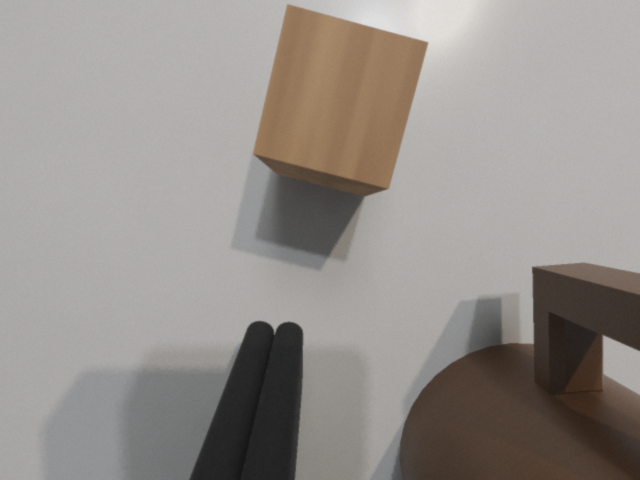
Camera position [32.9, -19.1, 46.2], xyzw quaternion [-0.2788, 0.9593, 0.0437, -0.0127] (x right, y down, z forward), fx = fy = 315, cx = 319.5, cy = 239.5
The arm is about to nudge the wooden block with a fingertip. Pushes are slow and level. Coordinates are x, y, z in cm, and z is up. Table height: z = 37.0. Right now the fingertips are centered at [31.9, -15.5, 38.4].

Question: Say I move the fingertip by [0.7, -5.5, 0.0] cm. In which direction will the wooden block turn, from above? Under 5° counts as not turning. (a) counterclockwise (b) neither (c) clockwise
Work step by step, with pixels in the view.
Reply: The push goes from [276, 354] to [373, 153].
In the view, it goes mostly up.
The center of mass is at [335, 123].
The push's line passes right of the center of mass.
Pushing up, right of the center of mass, turns it counterclockwise.
Answer: a

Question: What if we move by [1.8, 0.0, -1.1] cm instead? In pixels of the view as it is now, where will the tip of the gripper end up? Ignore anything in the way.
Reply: [228, 304]
